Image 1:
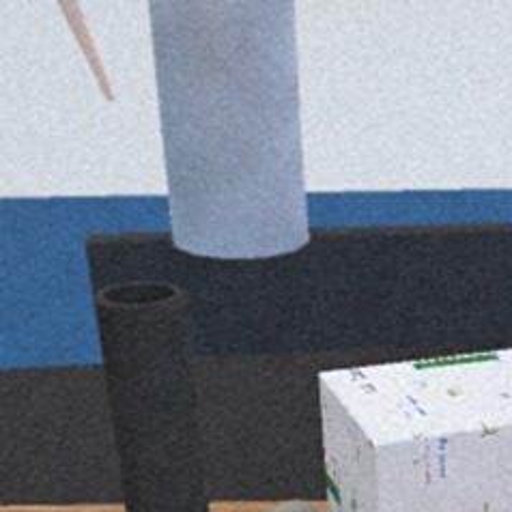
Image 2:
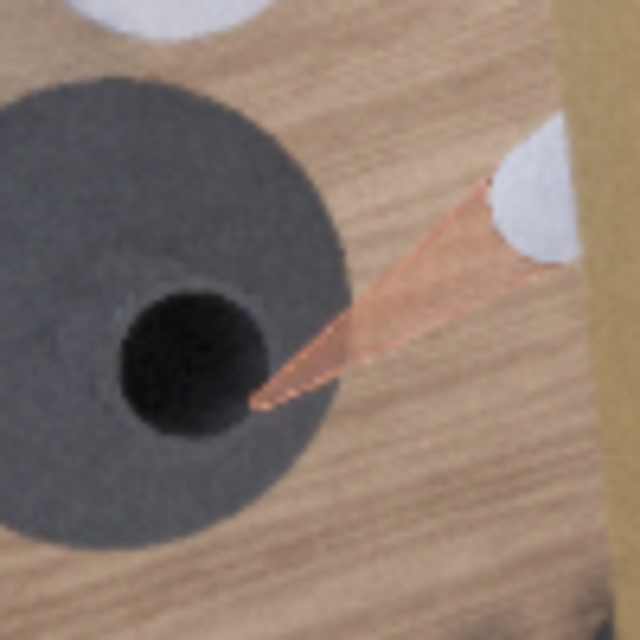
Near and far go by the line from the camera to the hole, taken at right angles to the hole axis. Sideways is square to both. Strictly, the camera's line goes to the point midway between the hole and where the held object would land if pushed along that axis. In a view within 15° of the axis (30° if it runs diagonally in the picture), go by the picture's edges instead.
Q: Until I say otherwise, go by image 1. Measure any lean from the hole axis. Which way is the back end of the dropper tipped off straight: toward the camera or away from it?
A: The back end is tipped toward the camera.
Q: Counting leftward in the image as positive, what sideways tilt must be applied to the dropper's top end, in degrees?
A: -15.6°
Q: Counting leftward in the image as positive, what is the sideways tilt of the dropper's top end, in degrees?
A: 15.6°
